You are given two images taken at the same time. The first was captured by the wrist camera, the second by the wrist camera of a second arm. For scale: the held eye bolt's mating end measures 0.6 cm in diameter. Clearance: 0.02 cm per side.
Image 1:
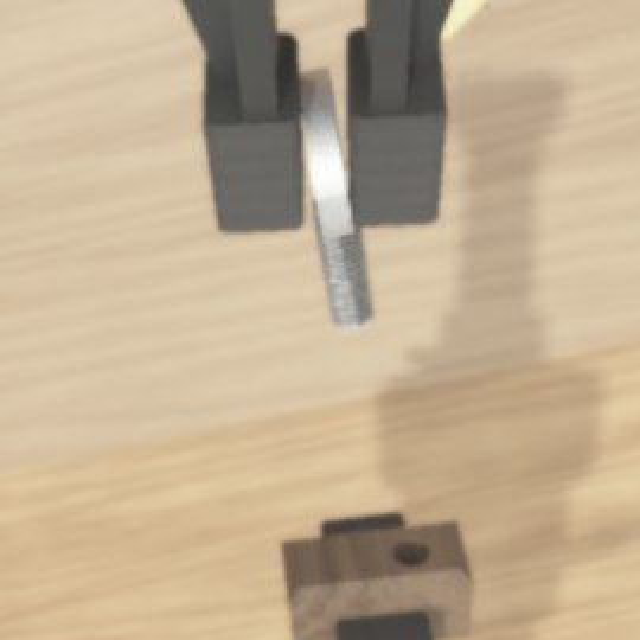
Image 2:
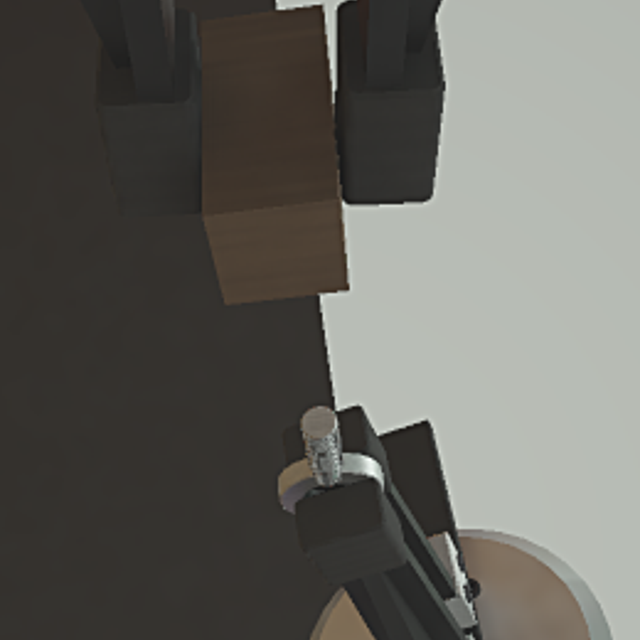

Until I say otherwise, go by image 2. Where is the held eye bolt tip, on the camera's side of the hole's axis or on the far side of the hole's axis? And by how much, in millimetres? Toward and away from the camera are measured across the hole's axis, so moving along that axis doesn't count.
far side, 8.1 mm

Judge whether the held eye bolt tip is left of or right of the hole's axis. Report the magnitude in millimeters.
0.0 mm

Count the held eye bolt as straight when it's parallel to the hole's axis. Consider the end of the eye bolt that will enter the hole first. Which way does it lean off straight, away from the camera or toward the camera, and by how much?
Toward the camera, 6°

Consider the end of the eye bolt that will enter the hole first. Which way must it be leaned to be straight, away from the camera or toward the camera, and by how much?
Away from the camera, 6°
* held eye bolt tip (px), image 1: [352, 316]
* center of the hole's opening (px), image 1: [410, 552]
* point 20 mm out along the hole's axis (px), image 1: [412, 464]
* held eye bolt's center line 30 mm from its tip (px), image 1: [318, 103]
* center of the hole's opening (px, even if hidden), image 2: [289, 247]
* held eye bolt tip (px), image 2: [319, 422]
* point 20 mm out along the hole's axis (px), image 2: [307, 352]
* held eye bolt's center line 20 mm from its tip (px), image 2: [329, 477]
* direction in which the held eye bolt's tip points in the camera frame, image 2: [-0.12, -0.37, -0.92]
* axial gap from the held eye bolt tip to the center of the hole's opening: 48.0 mm
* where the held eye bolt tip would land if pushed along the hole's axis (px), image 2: [280, 198]
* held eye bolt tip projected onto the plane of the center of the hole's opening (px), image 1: [361, 554]
